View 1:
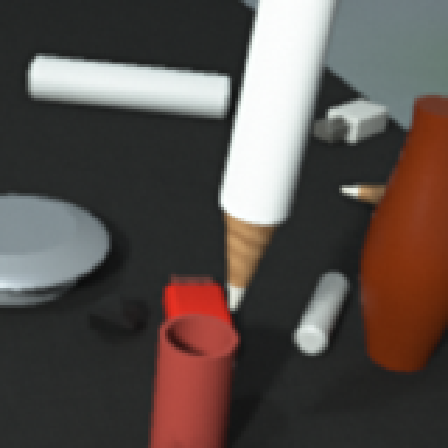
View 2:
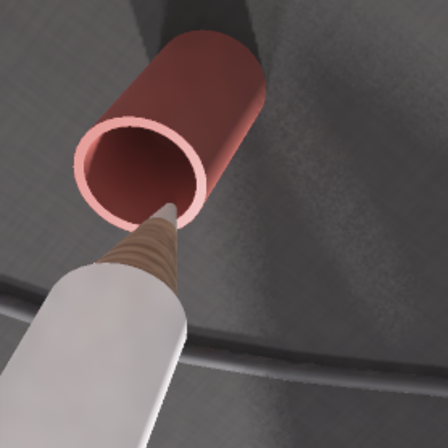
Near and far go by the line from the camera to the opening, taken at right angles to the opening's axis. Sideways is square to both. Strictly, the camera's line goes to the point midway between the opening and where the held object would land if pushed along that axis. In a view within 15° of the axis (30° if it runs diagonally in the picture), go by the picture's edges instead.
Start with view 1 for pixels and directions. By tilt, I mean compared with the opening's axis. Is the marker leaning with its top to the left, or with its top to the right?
Top to the right
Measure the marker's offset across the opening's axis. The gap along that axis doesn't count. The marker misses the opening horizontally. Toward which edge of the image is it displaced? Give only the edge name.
right
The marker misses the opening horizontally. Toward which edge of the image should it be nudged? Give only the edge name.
left
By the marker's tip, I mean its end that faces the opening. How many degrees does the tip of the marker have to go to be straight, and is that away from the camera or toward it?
2.0°, toward the camera
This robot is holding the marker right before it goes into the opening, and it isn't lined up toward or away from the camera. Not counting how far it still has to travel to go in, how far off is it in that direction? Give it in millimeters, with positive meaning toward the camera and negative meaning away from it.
+2.8 mm
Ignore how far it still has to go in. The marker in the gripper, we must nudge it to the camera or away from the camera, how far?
Away from the camera, 2.8 mm.
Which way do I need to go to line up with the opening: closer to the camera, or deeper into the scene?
Deeper into the scene.
